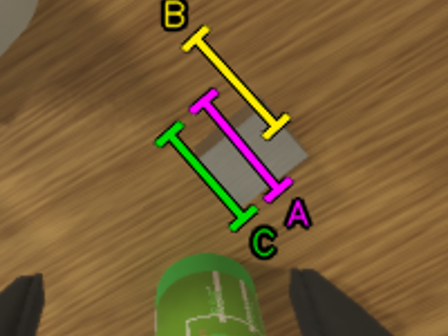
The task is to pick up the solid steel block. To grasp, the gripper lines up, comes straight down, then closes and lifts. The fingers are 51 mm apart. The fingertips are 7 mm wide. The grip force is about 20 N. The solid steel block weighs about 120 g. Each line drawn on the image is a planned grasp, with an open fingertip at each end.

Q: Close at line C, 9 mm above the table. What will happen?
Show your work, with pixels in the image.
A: Open fingertips: (169, 134) and (243, 218)
Way in: clear.
The fingers overlap it by 7 mm from their tips.
They only catch its edge, so the first finger pushes it aside.
Answer: A finger catches its edge, and pushes it aside.
